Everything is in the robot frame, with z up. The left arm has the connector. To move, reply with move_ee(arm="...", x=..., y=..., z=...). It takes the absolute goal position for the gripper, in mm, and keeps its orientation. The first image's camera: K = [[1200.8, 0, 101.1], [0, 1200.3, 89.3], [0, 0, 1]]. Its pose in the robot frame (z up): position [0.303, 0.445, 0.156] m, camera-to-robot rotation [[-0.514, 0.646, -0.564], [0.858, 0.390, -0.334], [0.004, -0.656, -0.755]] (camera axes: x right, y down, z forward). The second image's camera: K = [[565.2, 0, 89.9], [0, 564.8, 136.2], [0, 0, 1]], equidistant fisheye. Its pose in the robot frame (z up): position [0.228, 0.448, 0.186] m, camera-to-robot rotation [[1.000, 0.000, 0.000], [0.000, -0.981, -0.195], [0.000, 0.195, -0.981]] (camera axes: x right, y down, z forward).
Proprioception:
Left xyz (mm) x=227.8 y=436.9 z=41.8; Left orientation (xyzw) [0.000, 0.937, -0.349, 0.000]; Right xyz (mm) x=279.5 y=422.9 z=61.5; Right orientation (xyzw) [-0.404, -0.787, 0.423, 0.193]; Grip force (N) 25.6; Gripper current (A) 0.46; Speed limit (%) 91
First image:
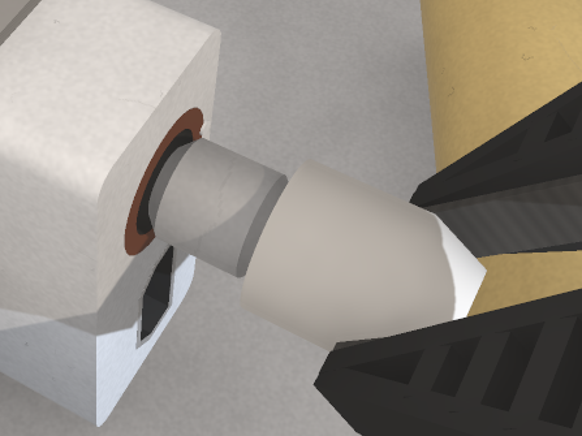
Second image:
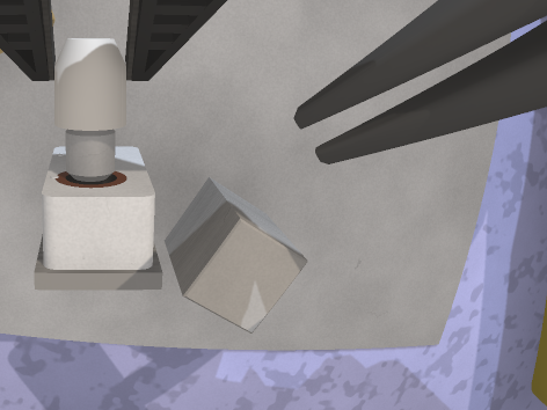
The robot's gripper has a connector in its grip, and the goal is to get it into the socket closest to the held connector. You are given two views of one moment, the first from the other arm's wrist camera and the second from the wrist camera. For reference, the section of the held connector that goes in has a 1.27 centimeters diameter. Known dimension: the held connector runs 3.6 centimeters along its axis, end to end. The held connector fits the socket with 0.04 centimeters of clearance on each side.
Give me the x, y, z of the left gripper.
x=227.8 y=436.9 z=41.8

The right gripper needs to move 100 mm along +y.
move_ee(arm="right", x=279.5, y=522.9, z=61.5)

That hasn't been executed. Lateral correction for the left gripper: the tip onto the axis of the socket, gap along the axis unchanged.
move_ee(arm="left", x=228.0, y=436.9, z=41.9)
